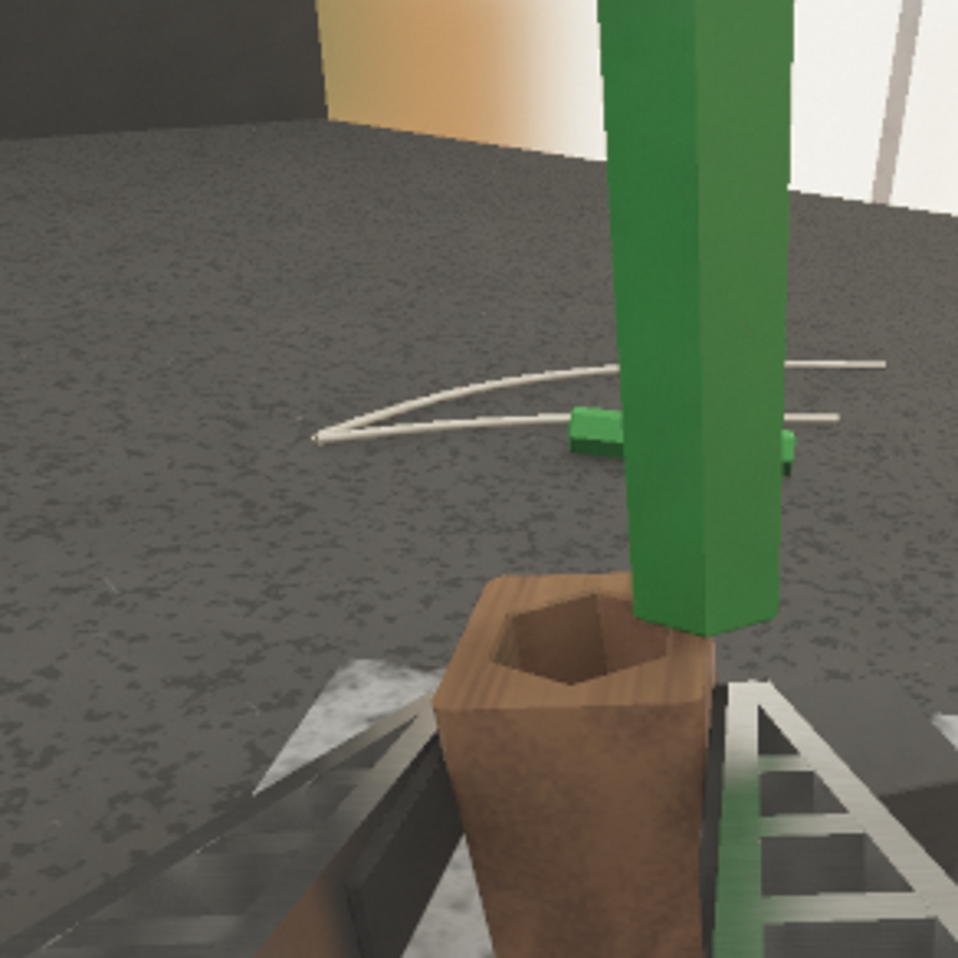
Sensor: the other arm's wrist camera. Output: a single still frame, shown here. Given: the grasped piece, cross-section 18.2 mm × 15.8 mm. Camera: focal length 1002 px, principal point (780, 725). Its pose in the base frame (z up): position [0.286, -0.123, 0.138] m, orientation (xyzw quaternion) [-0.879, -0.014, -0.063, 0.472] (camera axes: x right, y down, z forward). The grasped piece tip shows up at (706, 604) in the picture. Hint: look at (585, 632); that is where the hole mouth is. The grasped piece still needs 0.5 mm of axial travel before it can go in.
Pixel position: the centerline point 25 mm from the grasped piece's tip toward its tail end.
(703, 380)

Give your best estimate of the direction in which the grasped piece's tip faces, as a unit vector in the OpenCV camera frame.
[-0.03, 0.84, 0.55]

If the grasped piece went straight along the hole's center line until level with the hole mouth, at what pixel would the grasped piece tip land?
(706, 608)

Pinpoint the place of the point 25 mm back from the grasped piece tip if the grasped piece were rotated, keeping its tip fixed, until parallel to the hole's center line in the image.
(692, 381)

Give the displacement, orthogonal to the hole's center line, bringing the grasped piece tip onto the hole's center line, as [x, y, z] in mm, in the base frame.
[-13.1, -4.8, -1.9]

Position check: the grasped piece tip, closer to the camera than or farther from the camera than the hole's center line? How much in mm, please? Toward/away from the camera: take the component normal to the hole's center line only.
3.2 mm farther

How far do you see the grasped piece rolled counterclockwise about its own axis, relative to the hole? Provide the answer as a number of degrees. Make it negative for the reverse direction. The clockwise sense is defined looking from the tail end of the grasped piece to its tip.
+1

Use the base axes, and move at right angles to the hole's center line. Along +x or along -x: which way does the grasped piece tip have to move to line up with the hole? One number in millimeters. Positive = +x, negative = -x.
-13.1

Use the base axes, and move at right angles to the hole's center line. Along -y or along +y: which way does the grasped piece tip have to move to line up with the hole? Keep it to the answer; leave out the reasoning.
-y

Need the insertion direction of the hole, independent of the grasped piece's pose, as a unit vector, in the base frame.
[0.14, 0.01, -0.99]

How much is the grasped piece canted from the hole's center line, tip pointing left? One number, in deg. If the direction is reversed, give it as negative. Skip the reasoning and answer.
+2

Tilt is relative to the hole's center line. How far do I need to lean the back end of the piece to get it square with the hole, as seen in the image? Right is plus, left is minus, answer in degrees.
-2°

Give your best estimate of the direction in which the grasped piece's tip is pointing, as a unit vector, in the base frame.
[0.10, -0.01, -1.00]
